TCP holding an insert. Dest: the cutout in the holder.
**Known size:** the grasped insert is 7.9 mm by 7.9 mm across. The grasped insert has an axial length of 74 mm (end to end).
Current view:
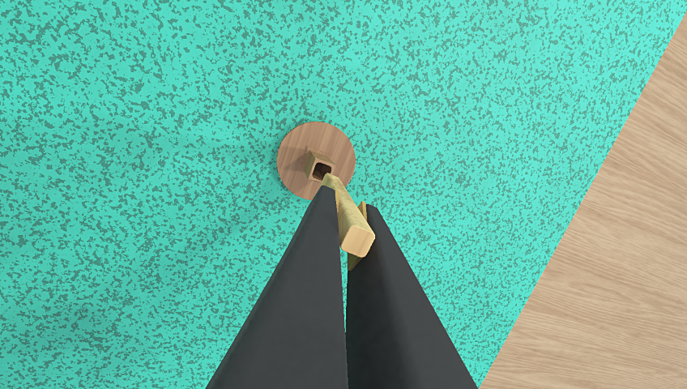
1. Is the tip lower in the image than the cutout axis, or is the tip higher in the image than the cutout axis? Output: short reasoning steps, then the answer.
Tip at (330, 182), cutout at (321, 172)
Gap along the axis ≈ 12.6 mm
Pushed straight in, it lands at (326, 176)
Its miss has a component of 5.0 px toward the bottom of the picture
Scale that way ≈ 1.83 px/mm
Offset = 5.0 / 1.83 = 2.7 mm
Answer: Lower

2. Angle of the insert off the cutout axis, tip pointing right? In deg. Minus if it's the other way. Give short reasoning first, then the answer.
Tip at (330, 182)
50 mm back along its center line: (344, 213)
If it were straight, that would be at (352, 215)
The difference has a component of 7.6 px left
At about 2.83 px/mm, that's 7.6 / 2.83 = 2.7 mm
Its rear end leans asin(2.7 / 50) = 3° that way, so its tip points right
Answer: 3

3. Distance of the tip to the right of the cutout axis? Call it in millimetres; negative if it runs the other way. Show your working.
Tip at (330, 182), cutout at (321, 172)
Gap along the axis ≈ 12.6 mm
Pushed straight in, it lands at (326, 176)
Its miss has a component of 4.4 px right
Scale that way ≈ 1.85 px/mm
Offset = 4.4 / 1.85 = 2.4 mm
Answer: 2.4

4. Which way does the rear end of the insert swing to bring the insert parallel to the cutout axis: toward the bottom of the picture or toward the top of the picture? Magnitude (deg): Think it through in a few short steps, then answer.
Tip at (330, 182)
50 mm back along its center line: (344, 213)
If it were straight, that would be at (352, 215)
The difference has a component of 2.1 px toward the top of the picture
At about 2.73 px/mm, that's 2.1 / 2.73 = 0.8 mm
Its rear end leans asin(0.8 / 50) = 1° that way, so its tip points toward the bottom of the picture
Answer: Down, 1 deg
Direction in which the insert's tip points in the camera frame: [-0.14, -0.27, 0.95]
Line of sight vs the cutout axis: 14 deg
